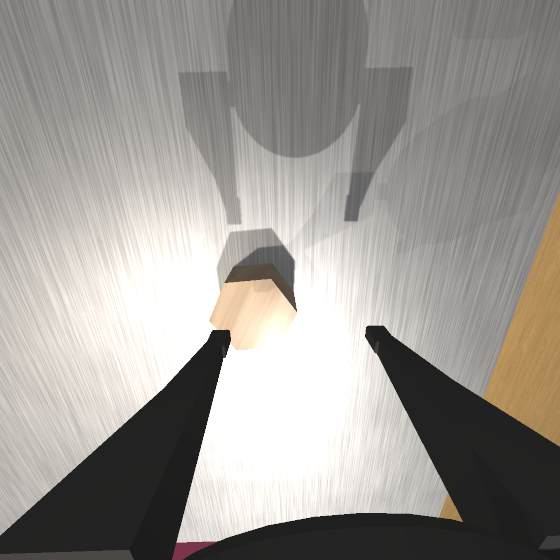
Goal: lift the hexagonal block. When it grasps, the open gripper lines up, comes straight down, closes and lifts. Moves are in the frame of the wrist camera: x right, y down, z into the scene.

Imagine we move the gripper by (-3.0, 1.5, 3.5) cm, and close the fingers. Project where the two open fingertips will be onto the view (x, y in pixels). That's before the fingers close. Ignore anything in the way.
(198, 345) and (305, 342)

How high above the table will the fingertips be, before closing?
4.5 cm

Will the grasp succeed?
No

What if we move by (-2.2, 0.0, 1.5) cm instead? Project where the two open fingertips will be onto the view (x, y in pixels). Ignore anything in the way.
(200, 329) and (320, 326)

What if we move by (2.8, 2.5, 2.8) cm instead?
(280, 362) and (391, 359)

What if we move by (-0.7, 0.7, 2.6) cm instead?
(227, 336) and (340, 333)

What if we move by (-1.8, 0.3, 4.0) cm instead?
(216, 326) and (320, 323)
